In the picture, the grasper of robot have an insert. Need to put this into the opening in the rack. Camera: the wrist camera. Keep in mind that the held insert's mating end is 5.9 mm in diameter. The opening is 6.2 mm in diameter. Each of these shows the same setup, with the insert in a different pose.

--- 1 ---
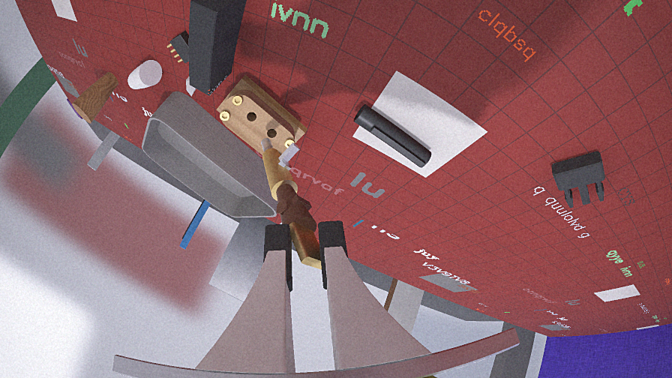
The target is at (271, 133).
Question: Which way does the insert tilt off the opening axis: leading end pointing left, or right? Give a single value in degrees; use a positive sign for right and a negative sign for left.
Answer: -15
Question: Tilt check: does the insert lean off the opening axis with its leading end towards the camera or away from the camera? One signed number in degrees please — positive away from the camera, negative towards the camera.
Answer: -4
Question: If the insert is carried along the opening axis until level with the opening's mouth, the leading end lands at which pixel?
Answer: (267, 136)
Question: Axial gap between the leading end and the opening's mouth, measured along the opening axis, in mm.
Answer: 10.6 mm

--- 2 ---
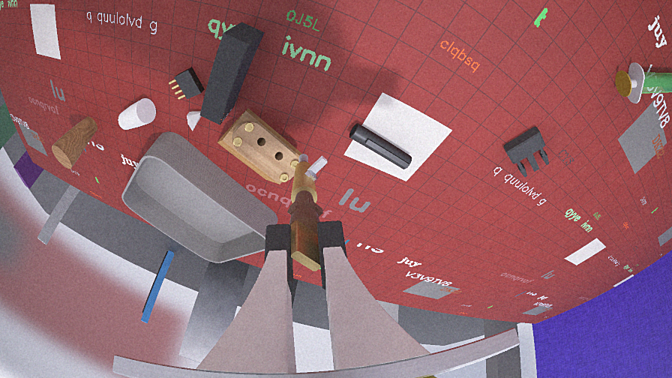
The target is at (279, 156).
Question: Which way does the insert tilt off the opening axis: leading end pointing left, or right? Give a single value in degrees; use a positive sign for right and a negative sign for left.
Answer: 17
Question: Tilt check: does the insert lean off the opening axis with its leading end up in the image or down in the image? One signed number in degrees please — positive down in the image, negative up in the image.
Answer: -10
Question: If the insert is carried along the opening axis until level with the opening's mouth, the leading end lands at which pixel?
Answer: (292, 150)
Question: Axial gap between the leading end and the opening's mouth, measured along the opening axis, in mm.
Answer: Hard to tell from this far: probably 15 to 36 mm. A closer look would help.

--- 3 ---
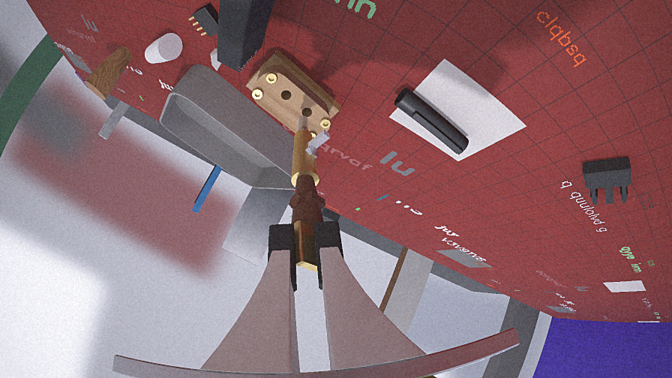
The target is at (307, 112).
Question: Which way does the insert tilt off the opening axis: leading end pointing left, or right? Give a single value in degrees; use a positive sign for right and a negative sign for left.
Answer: 0
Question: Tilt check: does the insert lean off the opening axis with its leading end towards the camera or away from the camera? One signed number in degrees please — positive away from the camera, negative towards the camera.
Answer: -10
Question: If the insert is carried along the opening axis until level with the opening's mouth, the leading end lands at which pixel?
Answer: (302, 114)
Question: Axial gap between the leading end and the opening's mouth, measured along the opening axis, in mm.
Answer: 8.2 mm

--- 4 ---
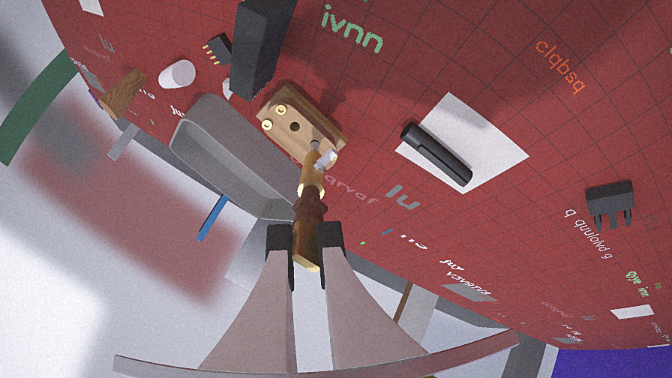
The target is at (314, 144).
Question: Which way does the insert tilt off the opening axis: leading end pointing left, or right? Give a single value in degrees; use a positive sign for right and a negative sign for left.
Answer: 3
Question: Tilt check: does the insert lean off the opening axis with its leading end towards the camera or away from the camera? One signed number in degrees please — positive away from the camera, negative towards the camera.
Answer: -4
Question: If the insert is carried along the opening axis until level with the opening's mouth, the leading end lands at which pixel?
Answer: (314, 144)
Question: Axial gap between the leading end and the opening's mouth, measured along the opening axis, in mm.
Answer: 1.3 mm

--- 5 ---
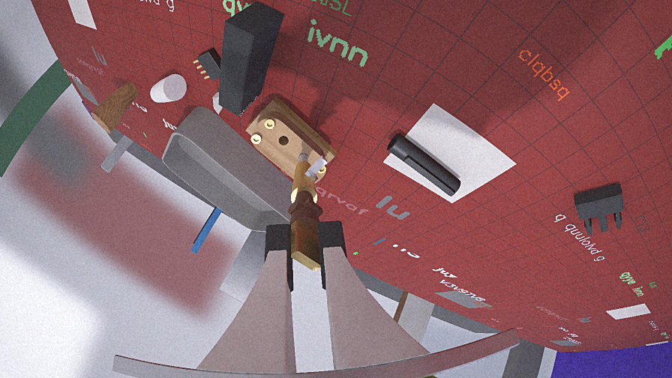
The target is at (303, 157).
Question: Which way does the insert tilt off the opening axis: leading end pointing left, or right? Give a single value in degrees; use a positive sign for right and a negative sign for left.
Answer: 0
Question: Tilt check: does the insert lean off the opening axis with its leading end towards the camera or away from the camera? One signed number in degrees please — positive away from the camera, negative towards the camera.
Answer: 0
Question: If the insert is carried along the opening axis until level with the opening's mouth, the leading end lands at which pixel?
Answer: (303, 157)
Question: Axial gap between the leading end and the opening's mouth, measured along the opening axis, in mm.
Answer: 0.1 mm

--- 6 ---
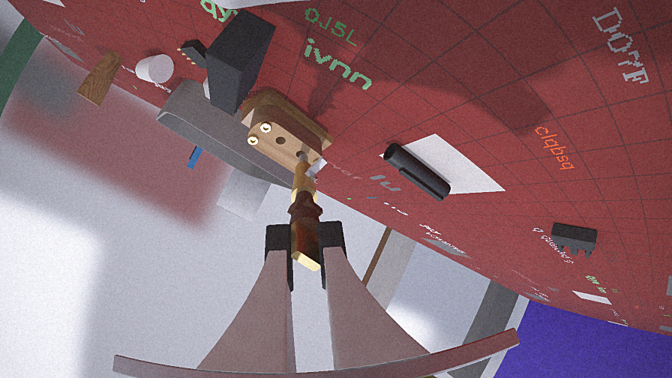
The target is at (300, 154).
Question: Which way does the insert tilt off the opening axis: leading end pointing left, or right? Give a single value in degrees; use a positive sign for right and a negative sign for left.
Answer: 1
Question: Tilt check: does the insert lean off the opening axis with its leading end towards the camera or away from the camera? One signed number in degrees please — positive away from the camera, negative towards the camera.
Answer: 20
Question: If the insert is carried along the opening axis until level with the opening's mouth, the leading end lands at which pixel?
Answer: (303, 154)
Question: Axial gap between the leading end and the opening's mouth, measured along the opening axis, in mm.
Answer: 3.4 mm

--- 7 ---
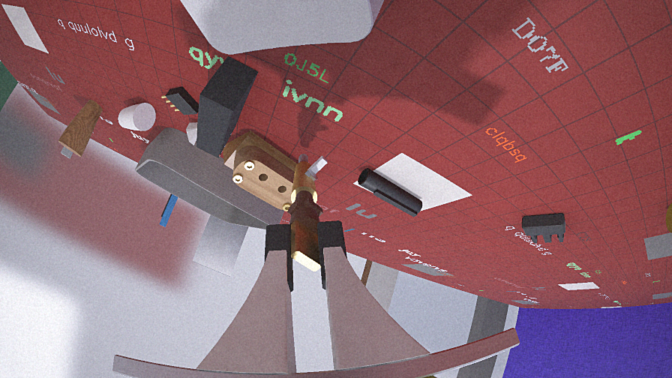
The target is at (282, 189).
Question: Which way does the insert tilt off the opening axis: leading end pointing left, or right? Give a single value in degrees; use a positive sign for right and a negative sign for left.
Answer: 7
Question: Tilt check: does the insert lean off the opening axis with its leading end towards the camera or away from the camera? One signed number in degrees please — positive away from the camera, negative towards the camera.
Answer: 11
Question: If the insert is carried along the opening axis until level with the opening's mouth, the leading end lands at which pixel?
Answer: (302, 155)
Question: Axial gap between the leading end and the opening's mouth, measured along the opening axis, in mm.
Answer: 3.5 mm
